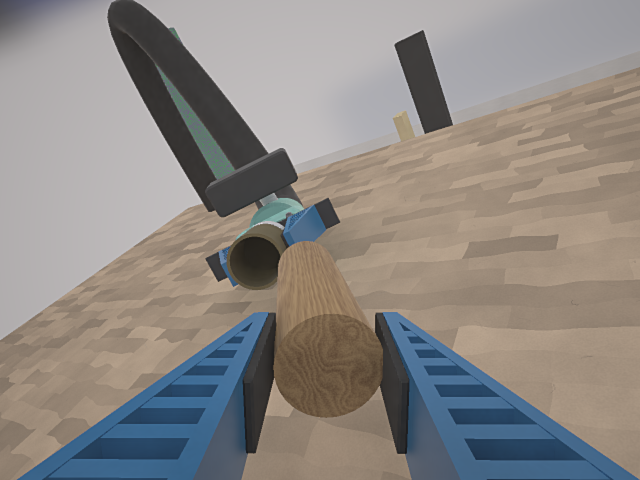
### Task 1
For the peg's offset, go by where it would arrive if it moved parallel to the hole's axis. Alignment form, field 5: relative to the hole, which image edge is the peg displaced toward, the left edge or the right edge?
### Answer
Right edge
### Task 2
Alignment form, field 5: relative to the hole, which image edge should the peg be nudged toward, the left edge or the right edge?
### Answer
Left edge
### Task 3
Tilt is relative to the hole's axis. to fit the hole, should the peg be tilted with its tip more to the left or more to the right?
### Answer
right
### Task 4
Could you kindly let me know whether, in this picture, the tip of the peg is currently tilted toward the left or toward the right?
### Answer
The tip is tilted toward the left.
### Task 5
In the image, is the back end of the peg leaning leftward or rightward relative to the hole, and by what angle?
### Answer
Rightward, 6°
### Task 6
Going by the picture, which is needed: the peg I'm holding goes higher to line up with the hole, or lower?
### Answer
lower
